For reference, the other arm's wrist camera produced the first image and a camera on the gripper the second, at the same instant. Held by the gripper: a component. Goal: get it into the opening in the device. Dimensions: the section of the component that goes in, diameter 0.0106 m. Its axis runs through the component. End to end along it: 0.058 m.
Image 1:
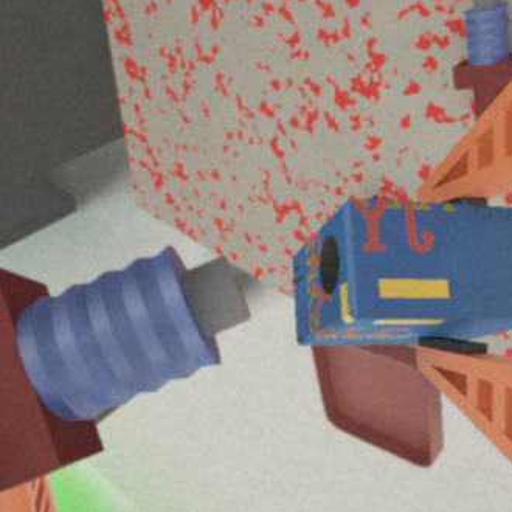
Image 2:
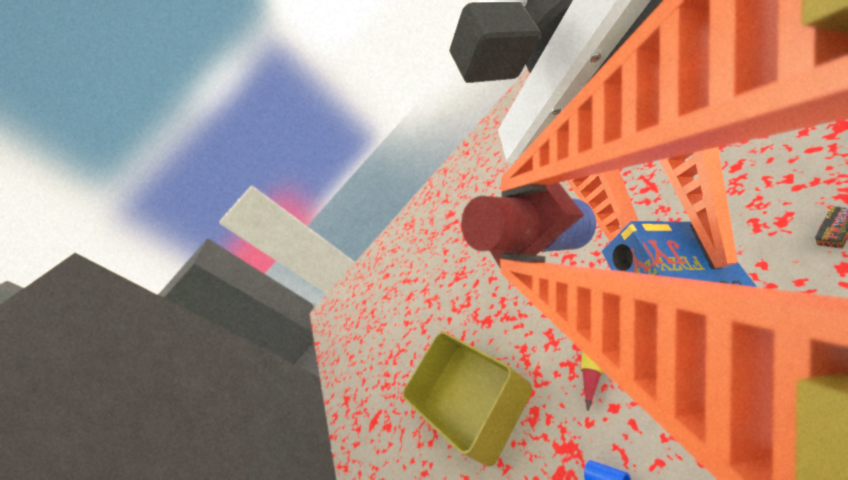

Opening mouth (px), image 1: (329, 264)
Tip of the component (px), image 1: (238, 286)
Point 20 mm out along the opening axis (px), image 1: (218, 262)
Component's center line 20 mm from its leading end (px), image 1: (115, 338)
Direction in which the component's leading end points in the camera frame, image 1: [0.92, -0.38, 0.03]
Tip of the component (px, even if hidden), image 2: (579, 224)
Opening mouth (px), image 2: (622, 257)
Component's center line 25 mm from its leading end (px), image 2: (544, 223)
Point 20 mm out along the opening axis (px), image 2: (579, 258)
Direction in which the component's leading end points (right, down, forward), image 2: [0.76, -0.02, 0.64]
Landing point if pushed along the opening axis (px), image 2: (619, 224)
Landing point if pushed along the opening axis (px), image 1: (354, 288)
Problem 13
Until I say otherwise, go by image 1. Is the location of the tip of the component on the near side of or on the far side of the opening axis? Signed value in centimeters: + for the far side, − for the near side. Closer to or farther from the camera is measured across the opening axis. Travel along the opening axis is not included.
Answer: -1.27
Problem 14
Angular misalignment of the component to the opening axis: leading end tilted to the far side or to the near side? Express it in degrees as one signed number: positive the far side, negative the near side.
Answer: -12
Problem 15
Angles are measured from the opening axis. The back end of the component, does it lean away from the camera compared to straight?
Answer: Yes
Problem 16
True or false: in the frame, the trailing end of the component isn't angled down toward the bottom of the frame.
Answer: False
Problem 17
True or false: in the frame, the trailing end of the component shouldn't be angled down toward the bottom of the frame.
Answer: True
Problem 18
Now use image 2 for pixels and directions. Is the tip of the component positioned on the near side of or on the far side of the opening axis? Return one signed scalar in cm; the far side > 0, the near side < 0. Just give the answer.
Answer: 0.12
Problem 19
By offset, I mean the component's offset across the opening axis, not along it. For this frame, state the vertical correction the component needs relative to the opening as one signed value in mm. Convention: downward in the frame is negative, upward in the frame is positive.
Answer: -13.3 mm
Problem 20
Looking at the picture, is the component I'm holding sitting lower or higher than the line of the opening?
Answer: higher
